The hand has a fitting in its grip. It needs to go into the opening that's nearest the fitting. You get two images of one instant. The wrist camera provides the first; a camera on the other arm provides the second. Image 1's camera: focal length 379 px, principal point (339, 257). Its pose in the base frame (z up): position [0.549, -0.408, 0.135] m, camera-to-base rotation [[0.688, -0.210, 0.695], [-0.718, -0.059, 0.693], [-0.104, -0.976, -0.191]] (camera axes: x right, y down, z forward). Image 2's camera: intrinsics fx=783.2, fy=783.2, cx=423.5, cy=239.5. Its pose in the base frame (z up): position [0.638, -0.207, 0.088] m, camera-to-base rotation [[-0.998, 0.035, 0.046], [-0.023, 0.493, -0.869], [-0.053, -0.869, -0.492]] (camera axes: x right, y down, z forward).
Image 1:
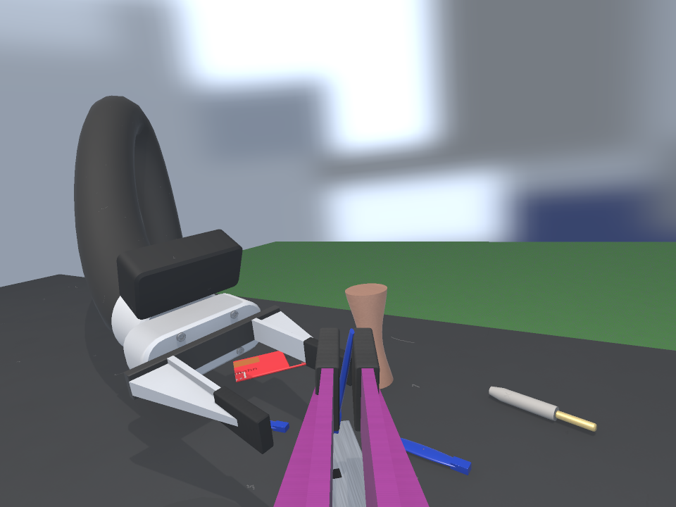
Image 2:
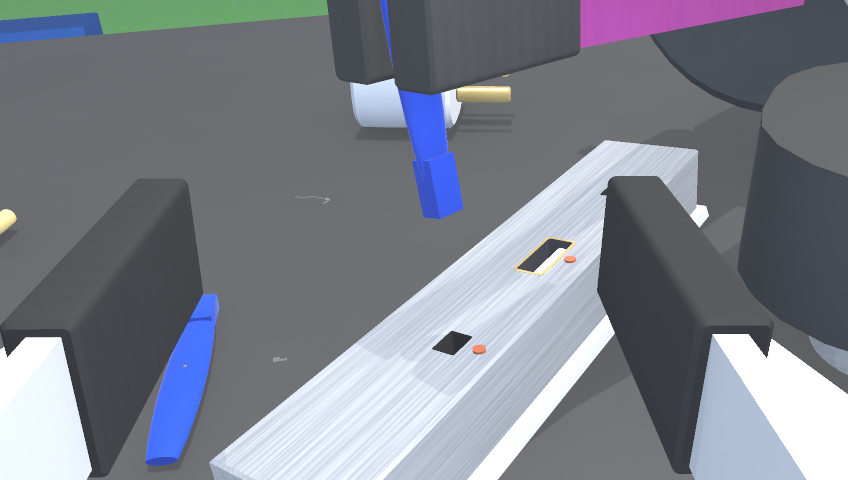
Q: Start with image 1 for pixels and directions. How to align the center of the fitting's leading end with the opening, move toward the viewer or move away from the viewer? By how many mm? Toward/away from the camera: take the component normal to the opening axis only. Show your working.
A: Image 1: leading end at (334, 429), opening at (335, 473)
Image 2: leading end at (443, 213), opening at (452, 342)
Let g be the gap along the axis, d the offset away from image 1's camera, and s the offset to the right in image 1
s ≈ -0.4 mm
In image 1 it looks 15.6 mm out along the axis: 0.77 g + 0.64 d = 15.6
In image 2 it looks 17.9 mm out along the axis: 0.83 g - 0.37 d + 0.42 s = 17.9
Solving: g = 21.2 mm, d = -1.2 mm
Answer: away, 1.2 mm
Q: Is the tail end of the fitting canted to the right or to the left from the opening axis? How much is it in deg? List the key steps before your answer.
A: Leading end at (334, 429)
30 mm back along its center line: (346, 363)
If it were straight, that would be at (332, 360)
The difference has a component of 13.4 px to the right
At about 2.56 px/mm, that's 13.4 / 2.56 = 5.2 mm
Its tail end leans asin(5.2 / 30) = 10° that way, so its leading end points to the left
Answer: right, 10 deg
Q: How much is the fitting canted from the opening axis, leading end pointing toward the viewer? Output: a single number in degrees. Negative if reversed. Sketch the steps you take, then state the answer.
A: If it were straight, the fitting would be seen about 56° from end-on
It's seen about 52° from end-on
Its tail end leans 56 - 52 = 4° toward the viewer, so its leading end points away from the viewer
Answer: -4
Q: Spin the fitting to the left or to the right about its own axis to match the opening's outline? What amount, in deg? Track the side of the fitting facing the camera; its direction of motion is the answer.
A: right, 9 deg
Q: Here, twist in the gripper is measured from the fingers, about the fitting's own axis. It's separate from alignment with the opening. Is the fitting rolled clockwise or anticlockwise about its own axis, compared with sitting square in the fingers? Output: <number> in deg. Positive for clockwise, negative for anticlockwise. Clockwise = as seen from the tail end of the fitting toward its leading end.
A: -3
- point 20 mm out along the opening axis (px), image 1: (335, 430)
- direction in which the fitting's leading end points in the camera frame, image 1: [-0.16, 0.96, 0.24]
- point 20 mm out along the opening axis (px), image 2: (436, 223)
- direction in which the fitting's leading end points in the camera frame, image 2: [0.19, 0.94, 0.27]
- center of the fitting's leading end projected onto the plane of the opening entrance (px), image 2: (459, 340)
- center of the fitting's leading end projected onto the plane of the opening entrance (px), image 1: (335, 475)
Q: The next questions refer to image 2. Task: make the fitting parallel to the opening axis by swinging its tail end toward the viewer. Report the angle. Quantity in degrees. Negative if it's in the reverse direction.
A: +10
